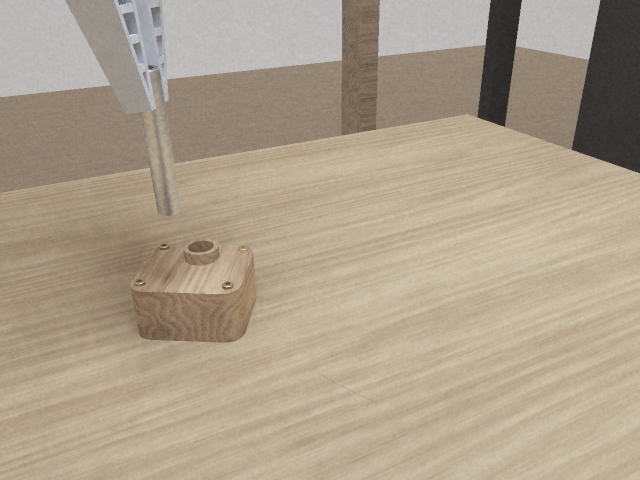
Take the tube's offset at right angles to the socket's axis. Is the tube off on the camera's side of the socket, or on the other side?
the camera's side

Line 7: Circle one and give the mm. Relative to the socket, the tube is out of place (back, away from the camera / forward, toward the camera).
Forward, toward the camera, 26 mm

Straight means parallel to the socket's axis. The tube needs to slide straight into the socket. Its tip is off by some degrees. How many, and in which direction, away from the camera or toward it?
4 degrees, away from the camera.

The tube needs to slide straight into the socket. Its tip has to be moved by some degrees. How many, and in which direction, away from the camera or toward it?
4 degrees, toward the camera.

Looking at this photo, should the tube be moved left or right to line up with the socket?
It should be moved right.

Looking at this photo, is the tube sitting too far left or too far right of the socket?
It's sitting too far left.
